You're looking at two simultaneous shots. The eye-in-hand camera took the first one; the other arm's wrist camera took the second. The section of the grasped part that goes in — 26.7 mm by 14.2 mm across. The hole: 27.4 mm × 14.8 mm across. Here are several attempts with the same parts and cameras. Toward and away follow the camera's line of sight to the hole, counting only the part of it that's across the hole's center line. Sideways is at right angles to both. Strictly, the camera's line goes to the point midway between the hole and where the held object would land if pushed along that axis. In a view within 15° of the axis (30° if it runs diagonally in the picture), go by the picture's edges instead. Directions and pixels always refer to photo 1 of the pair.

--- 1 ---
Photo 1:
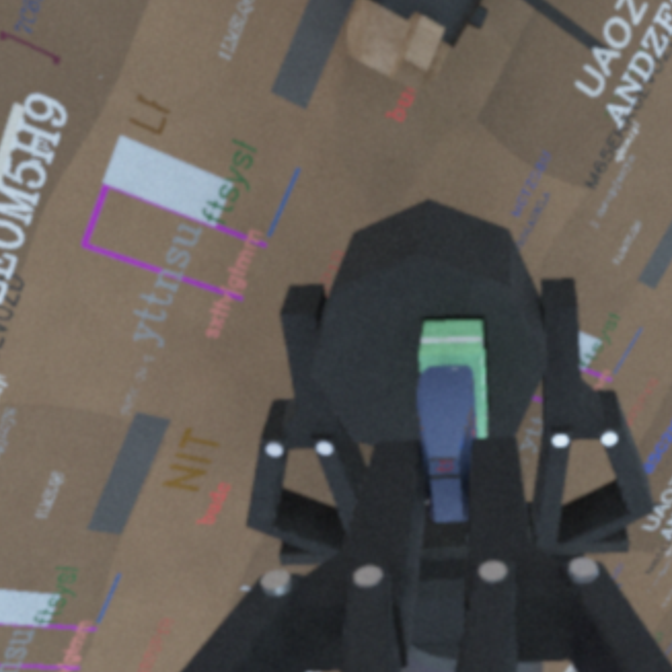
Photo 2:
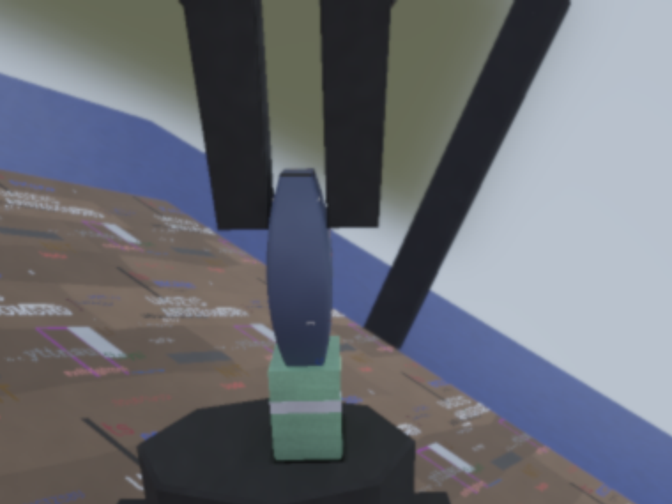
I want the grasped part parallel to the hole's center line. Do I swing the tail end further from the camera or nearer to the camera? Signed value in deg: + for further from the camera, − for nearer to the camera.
0
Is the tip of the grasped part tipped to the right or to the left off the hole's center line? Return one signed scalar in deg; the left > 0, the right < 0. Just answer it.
0
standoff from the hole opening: 0.1 mm

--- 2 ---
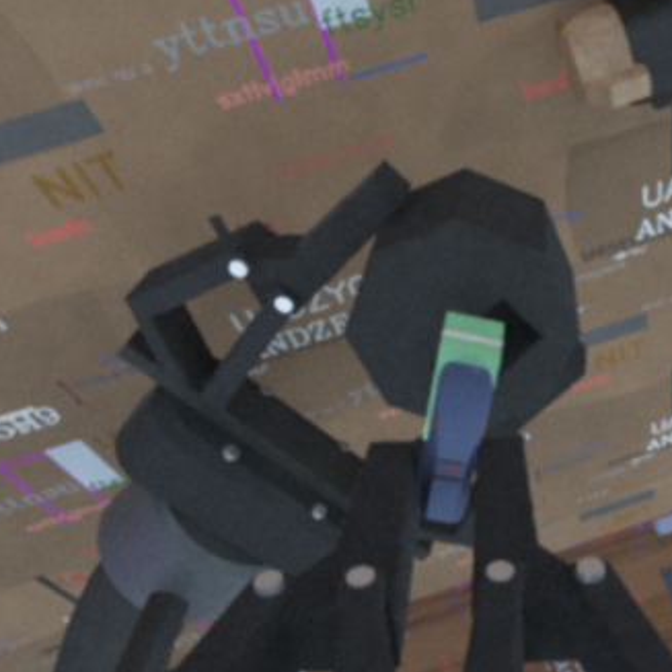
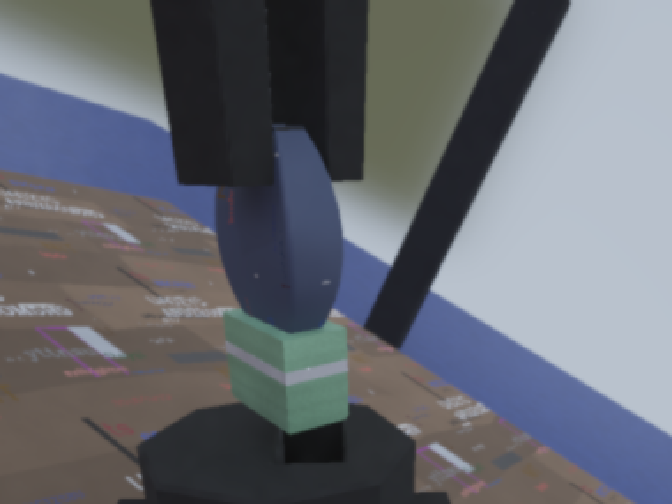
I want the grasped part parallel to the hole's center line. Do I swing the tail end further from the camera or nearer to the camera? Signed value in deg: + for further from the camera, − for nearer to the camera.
-1
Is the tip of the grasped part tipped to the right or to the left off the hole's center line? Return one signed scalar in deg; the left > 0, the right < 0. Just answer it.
-1
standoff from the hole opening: 7.8 mm

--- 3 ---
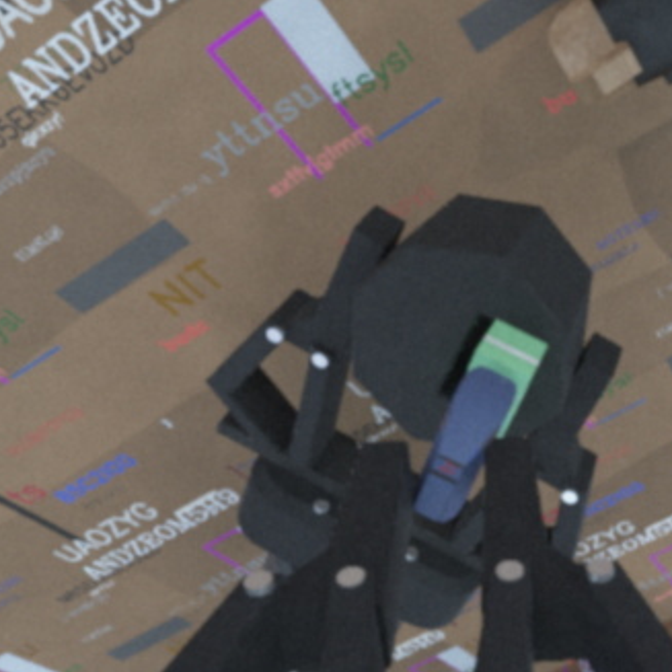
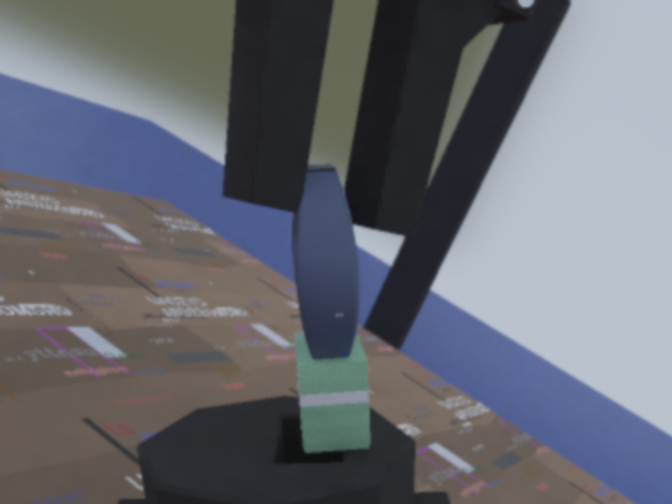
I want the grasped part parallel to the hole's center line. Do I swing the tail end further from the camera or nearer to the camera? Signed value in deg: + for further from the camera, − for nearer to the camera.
0
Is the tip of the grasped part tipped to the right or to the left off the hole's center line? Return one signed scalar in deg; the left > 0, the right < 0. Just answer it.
-2
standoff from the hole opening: 0.7 mm

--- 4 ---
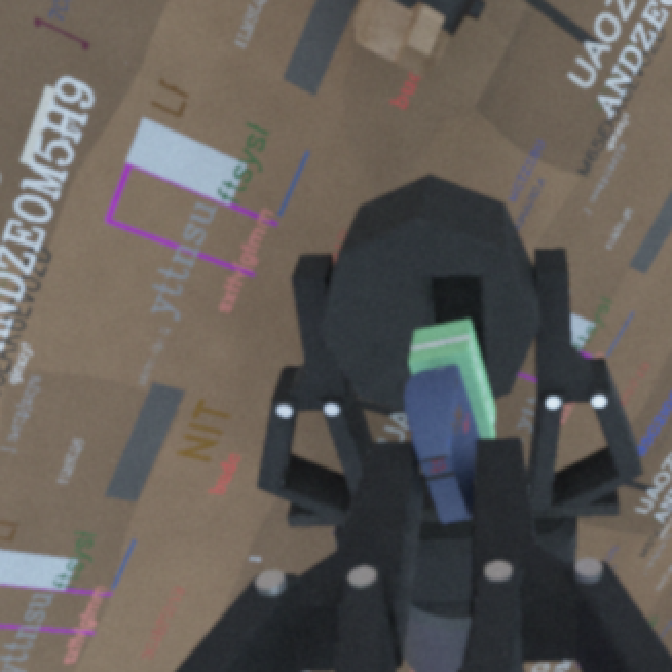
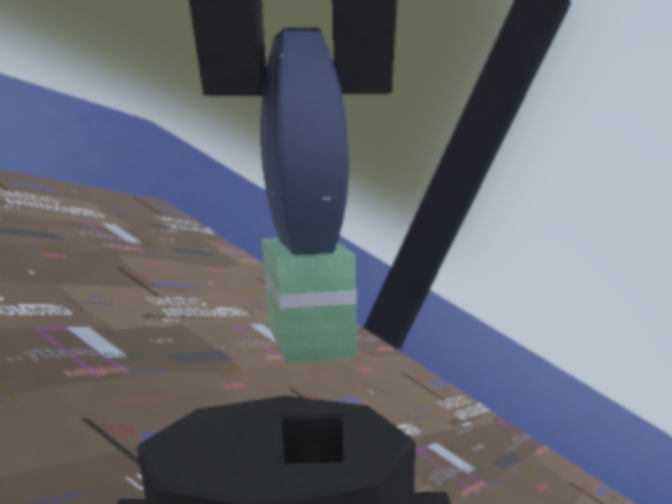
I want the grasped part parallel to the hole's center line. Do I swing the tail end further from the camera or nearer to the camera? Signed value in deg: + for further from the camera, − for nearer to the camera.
0
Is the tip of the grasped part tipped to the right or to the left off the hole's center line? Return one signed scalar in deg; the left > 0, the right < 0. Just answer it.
0
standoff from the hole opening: 21.8 mm

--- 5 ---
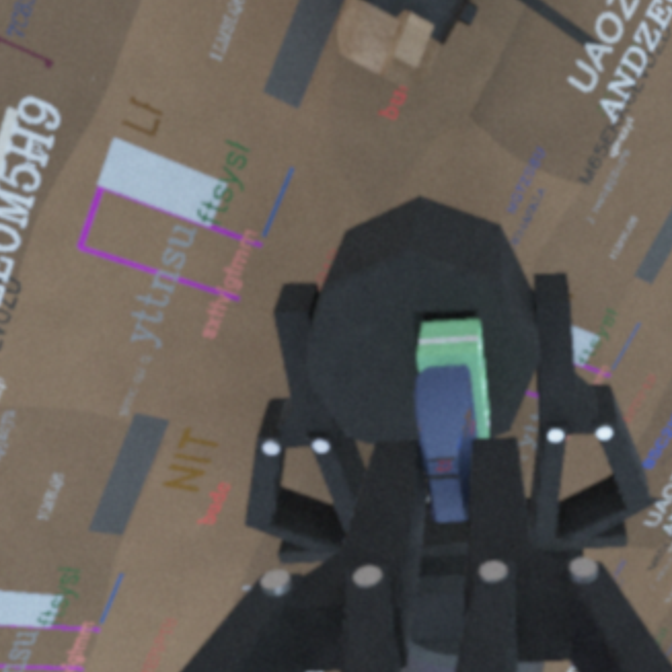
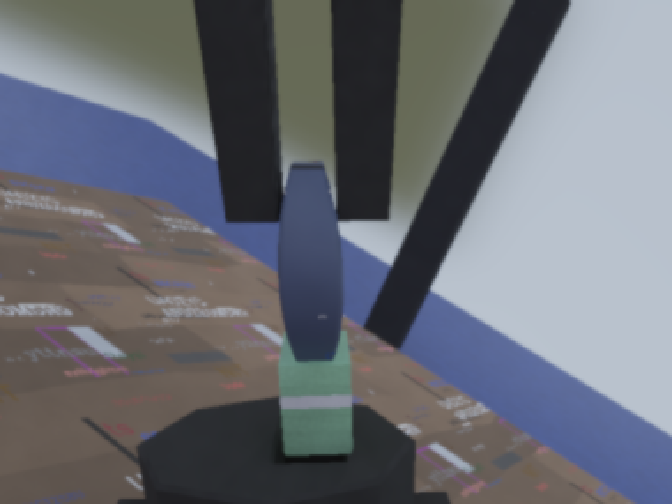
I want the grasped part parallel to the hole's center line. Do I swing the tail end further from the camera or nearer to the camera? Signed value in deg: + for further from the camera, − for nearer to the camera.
0
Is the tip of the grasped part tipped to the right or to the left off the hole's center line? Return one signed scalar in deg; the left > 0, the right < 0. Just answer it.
0
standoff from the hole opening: 1.4 mm

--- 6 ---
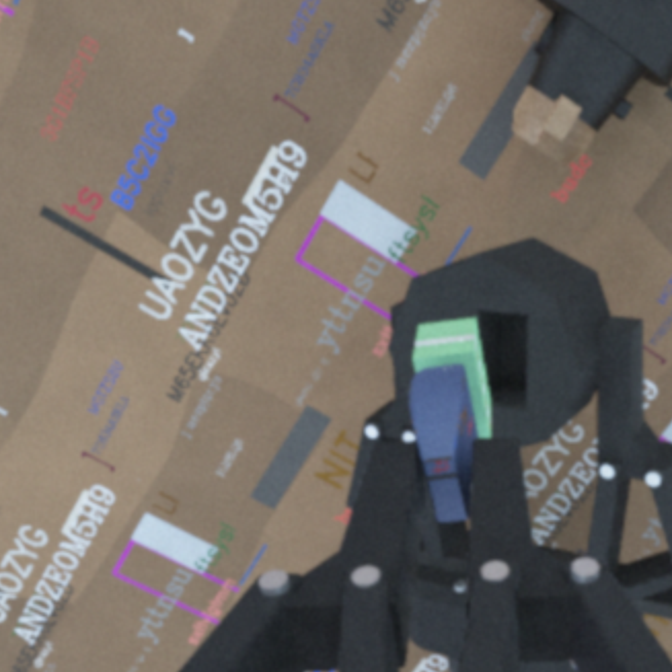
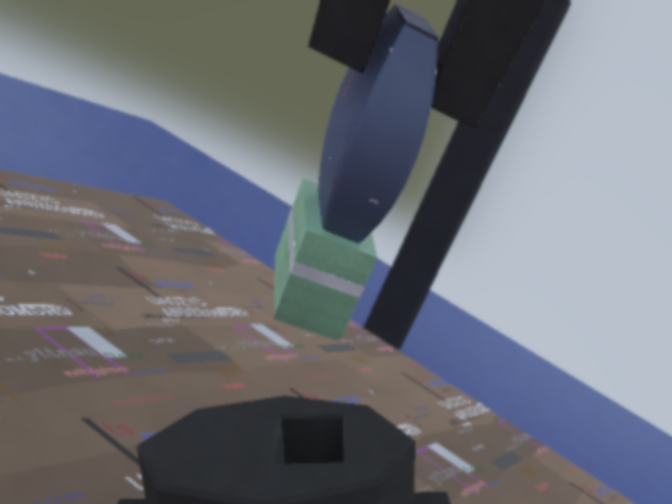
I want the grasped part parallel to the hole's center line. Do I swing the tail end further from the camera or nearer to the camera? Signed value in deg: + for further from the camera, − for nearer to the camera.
13
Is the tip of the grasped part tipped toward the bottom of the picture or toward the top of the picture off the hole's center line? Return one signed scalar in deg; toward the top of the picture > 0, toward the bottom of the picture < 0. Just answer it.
24
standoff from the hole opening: 29.1 mm
